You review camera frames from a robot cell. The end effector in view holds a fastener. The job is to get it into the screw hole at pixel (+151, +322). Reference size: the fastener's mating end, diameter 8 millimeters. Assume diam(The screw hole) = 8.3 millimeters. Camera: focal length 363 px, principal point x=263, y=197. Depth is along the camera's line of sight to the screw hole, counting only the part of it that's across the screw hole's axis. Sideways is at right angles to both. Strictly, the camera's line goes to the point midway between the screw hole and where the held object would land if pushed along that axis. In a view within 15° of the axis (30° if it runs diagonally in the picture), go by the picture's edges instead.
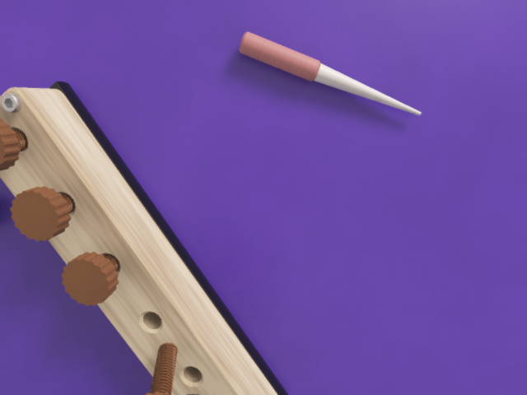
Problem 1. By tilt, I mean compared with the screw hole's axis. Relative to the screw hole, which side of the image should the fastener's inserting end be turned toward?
Right
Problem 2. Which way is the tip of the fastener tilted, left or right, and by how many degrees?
Left, 17 degrees
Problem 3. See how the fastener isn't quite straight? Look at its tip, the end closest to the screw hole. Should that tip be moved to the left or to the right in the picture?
Right
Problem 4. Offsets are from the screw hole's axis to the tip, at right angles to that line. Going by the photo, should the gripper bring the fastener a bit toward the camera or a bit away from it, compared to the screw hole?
A bit toward the camera, 5.3 mm.
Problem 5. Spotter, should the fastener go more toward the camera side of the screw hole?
Yes
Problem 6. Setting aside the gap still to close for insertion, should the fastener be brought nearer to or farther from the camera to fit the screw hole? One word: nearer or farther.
nearer
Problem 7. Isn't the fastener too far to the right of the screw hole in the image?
Yes
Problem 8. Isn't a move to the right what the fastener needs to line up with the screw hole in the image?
No
